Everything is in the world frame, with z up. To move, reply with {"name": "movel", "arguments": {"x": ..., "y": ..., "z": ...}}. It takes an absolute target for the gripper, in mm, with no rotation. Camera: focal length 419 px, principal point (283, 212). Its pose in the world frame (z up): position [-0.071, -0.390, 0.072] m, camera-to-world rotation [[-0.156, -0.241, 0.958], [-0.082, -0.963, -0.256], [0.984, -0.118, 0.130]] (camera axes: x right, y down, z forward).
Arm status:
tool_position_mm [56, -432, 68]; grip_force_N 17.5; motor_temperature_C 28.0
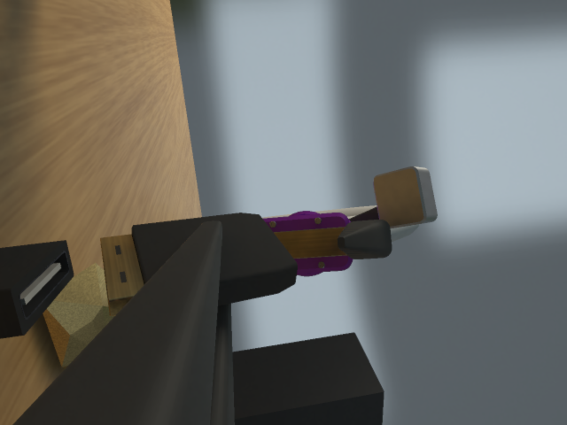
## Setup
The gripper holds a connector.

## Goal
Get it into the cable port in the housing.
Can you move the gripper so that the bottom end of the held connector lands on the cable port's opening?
{"name": "movel", "arguments": {"x": 56, "y": -432, "z": 53}}
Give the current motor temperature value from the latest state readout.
28.0 C
